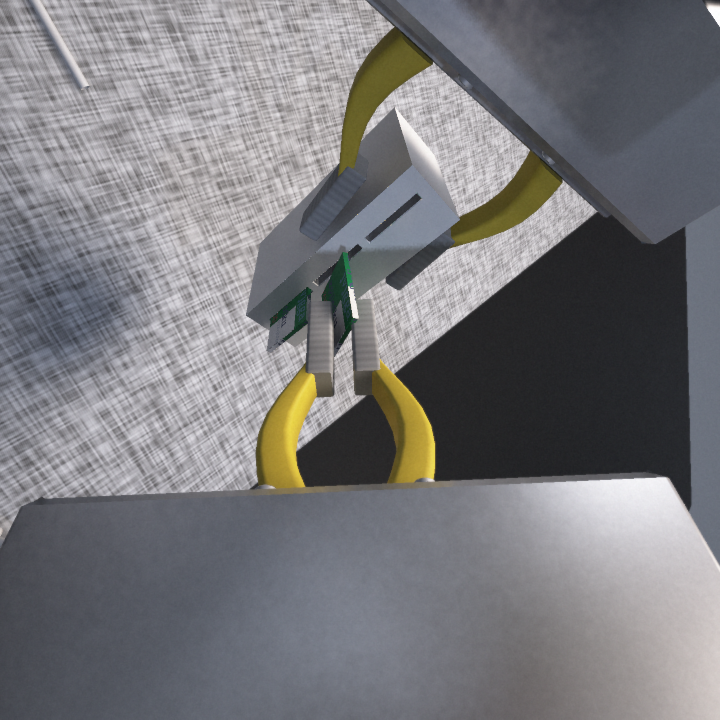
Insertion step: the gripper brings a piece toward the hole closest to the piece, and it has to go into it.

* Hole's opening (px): (337, 266)
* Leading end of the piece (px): (334, 274)
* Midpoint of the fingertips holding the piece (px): (341, 313)
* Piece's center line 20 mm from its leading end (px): (339, 313)
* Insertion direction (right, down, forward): [-0.03, -0.73, 0.69]
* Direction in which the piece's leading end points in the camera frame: [-0.11, -0.82, 0.57]
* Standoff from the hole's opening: 4.1 mm
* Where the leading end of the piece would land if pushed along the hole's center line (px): (333, 268)
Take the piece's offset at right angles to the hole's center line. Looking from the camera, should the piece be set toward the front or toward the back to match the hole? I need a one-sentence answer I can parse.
It should be set toward the front.
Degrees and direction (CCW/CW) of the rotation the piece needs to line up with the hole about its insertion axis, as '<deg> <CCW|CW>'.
25 CW
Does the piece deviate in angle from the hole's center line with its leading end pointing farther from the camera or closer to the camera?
Closer
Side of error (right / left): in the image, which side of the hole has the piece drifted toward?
Left
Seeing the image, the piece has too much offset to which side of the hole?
The left
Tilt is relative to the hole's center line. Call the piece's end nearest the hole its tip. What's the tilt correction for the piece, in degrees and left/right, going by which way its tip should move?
5° right
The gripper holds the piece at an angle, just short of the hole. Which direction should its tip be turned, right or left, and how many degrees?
Right, 5 degrees
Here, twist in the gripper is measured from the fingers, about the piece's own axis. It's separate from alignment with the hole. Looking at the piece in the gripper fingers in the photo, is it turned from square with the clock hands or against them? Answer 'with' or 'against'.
with
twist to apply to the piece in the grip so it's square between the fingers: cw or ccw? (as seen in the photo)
ccw
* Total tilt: 10°
